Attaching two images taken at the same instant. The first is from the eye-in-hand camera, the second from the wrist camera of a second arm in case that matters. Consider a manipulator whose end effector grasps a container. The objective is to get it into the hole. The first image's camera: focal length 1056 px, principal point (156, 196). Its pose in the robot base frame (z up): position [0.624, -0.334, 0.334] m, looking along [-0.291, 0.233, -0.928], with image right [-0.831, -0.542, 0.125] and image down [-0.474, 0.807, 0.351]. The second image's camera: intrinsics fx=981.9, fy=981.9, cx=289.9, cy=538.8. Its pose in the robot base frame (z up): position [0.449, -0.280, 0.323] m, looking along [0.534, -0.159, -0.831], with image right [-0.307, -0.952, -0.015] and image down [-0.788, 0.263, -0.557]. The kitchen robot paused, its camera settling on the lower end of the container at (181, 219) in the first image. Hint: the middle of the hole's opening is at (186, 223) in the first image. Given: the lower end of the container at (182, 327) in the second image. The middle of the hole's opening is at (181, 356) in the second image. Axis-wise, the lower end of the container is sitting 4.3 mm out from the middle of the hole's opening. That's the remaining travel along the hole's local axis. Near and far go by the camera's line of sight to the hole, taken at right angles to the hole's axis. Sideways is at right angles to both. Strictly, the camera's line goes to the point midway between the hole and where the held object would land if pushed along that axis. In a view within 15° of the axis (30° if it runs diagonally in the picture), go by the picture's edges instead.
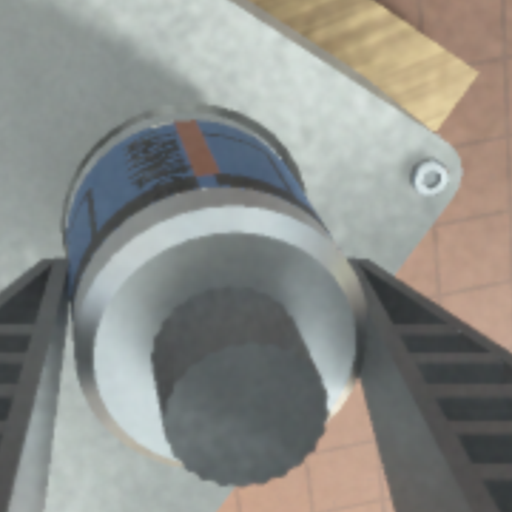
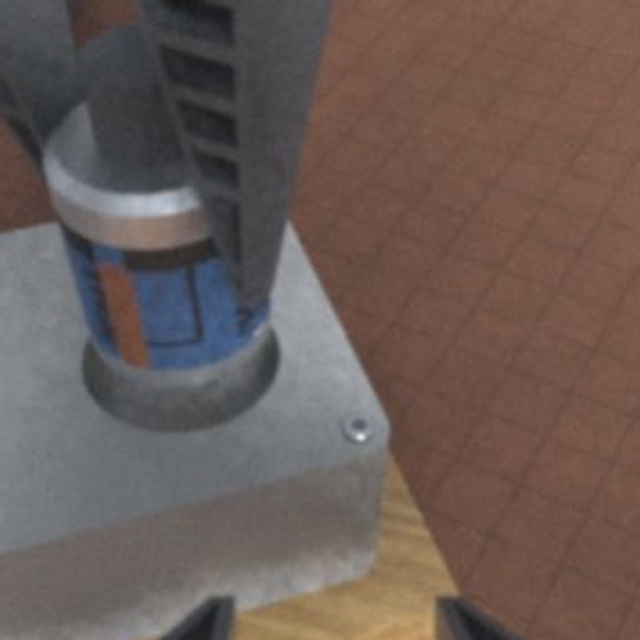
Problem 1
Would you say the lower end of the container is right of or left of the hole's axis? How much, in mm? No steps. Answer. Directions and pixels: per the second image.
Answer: right, 1.0 mm
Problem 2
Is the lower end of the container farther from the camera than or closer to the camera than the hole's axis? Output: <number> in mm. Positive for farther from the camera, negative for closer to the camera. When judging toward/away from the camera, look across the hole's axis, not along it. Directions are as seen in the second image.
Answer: +2.6
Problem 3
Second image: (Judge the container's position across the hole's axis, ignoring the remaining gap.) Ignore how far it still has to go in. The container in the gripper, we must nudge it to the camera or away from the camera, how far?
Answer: To the camera, 2.6 mm.
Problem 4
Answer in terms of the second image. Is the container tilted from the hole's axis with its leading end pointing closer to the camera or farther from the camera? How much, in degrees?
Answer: closer, 1°
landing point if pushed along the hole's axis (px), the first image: (177, 207)
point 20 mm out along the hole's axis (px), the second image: (167, 268)
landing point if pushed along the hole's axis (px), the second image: (185, 345)
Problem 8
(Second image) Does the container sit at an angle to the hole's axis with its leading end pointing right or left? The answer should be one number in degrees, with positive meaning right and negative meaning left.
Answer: +1
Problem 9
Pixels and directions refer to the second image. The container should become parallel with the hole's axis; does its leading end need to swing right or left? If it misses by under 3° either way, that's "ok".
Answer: ok
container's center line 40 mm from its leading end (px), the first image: (229, 365)
